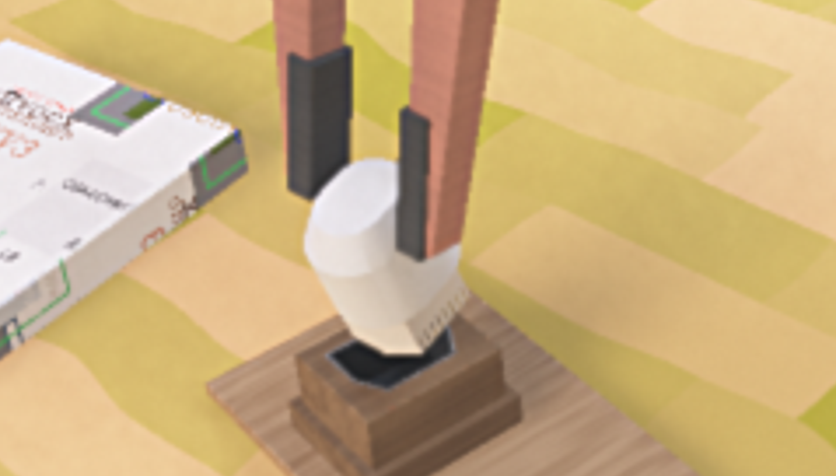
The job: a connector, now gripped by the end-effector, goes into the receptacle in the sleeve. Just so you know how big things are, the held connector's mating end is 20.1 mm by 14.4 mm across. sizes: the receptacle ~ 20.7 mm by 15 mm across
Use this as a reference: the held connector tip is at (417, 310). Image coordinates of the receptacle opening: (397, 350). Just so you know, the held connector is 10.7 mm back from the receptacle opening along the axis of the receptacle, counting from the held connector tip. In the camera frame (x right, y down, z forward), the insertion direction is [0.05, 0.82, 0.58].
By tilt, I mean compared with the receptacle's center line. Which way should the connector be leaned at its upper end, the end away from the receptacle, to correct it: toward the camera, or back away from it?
Back away from it
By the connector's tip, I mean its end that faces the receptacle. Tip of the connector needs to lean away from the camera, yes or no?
No
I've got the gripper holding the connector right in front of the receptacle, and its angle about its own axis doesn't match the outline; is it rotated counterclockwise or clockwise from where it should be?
It's rotated 12° counterclockwise from where it should be.
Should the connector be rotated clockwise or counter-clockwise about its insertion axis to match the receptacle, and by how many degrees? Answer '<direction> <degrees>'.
clockwise 12
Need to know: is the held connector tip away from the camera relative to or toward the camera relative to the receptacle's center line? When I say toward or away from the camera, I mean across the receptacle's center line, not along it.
Toward
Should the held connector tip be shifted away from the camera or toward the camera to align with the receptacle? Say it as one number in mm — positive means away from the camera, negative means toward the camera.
2.2
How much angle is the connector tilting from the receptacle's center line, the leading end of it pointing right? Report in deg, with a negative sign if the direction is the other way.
13
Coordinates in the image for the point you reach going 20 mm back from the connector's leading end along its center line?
(382, 243)
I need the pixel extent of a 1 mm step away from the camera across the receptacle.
3.6
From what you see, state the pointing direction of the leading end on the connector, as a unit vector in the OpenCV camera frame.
[0.25, 0.65, 0.72]
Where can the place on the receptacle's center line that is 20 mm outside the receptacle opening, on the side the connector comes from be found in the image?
(385, 266)
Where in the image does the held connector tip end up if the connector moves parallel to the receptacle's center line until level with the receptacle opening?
(423, 354)
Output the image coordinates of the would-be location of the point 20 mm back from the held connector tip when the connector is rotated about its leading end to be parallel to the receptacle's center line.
(406, 223)
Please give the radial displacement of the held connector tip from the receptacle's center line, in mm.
5.1
